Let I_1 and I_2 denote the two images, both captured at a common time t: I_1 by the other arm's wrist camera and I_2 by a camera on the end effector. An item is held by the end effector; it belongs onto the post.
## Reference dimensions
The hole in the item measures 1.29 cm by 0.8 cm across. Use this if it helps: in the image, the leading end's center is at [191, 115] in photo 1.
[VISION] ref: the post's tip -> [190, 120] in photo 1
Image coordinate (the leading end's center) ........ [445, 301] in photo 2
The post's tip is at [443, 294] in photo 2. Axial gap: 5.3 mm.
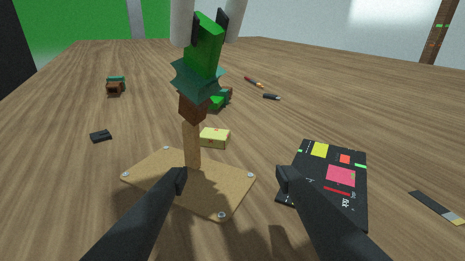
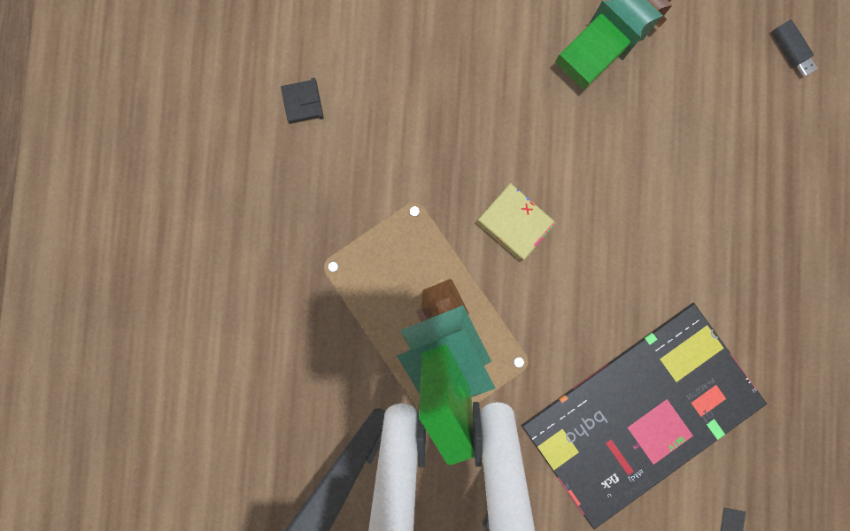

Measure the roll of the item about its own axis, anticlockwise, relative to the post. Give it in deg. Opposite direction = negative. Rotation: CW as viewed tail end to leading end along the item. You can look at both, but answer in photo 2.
-9
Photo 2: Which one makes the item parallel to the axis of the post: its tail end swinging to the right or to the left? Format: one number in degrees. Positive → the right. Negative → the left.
1
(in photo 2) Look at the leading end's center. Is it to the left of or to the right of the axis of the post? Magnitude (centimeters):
Right, 0.08 cm
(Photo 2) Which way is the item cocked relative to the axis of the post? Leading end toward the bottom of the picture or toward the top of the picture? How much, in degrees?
Up, 29°
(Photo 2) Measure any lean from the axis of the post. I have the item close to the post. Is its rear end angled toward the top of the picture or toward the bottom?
Bottom
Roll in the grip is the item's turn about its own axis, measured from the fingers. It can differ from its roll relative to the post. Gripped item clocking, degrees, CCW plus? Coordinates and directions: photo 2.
+23°
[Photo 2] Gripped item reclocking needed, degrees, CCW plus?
-23°
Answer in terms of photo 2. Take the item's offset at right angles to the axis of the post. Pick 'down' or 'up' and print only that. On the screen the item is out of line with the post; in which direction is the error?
down
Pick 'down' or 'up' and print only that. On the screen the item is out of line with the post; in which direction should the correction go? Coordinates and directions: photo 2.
up
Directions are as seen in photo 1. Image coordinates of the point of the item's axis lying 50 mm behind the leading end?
[199, 65]
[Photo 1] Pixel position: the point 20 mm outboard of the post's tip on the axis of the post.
[188, 96]
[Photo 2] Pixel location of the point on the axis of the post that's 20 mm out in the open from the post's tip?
[444, 294]
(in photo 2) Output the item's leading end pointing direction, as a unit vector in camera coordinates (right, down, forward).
[0.02, -0.44, 0.90]
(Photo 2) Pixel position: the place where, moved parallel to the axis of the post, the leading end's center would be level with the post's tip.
[445, 301]
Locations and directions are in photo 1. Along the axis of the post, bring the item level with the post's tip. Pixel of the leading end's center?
[192, 121]
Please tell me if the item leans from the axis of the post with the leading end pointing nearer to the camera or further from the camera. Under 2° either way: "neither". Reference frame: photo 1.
Further
